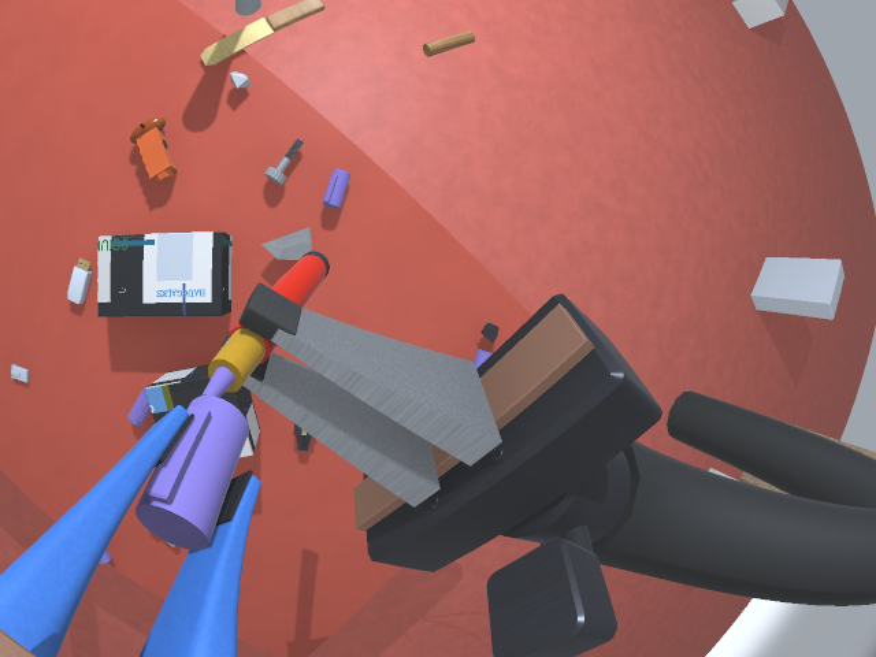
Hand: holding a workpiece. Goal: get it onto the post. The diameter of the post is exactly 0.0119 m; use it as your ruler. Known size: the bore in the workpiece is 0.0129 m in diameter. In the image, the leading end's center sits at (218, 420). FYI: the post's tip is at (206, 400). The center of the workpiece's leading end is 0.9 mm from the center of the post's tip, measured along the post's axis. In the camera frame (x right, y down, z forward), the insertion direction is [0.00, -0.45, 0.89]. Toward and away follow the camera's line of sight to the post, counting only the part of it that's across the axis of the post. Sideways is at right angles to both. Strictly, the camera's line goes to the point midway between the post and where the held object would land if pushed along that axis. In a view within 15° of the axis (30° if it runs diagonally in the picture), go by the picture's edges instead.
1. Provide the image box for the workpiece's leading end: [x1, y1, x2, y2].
[189, 394, 249, 443]

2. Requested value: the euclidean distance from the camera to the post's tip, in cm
10.6 cm

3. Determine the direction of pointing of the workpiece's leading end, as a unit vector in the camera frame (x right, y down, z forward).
[-0.05, -0.52, 0.85]

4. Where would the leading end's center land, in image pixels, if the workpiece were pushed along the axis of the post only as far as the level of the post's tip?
(220, 418)

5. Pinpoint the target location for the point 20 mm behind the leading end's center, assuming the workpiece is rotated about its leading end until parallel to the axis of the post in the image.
(184, 476)

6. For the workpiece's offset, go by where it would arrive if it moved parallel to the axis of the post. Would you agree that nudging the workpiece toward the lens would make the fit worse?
No

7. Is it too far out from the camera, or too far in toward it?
Too far out from the camera, 2 mm.

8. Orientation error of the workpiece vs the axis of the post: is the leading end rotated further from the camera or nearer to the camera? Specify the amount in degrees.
1° nearer

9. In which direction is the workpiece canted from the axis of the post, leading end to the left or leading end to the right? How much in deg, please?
5° left

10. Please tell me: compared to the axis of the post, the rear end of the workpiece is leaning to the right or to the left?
right
